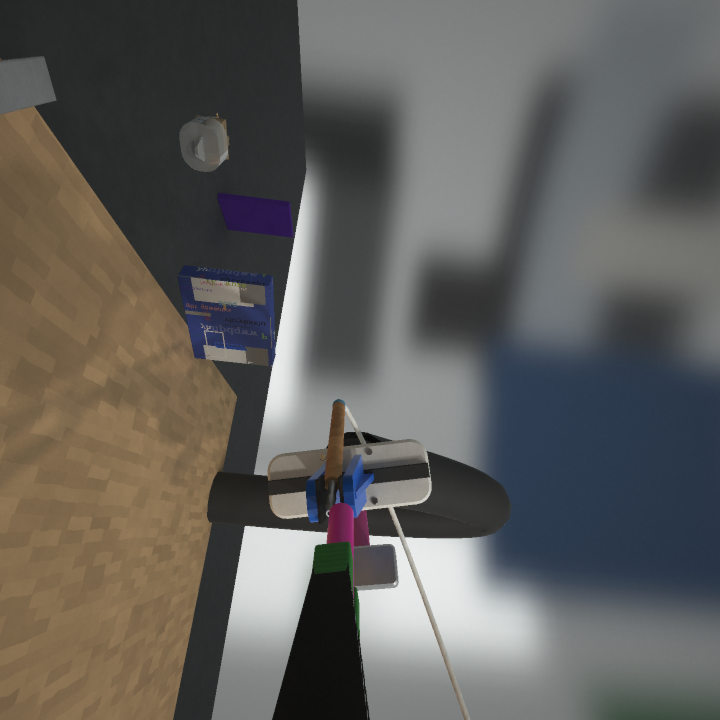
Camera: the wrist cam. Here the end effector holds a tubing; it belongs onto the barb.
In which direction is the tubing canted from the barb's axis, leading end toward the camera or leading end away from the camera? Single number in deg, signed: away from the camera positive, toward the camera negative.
0
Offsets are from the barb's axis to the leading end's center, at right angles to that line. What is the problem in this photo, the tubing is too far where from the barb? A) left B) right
B
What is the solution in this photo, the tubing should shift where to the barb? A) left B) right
A
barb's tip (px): x=330, y=513
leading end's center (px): x=341, y=512
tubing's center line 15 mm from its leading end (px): x=340, y=536
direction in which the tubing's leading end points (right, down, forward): [-0.02, -0.27, 0.96]
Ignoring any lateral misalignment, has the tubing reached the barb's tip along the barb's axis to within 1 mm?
yes
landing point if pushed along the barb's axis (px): x=341, y=512
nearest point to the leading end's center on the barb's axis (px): x=330, y=513
